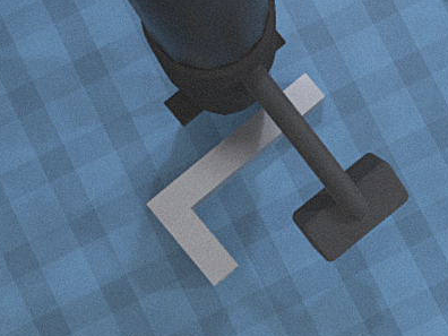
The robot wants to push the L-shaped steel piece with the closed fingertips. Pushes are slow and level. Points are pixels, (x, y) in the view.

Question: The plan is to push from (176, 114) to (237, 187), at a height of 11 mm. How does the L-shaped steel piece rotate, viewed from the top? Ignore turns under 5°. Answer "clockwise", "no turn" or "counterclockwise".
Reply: no turn
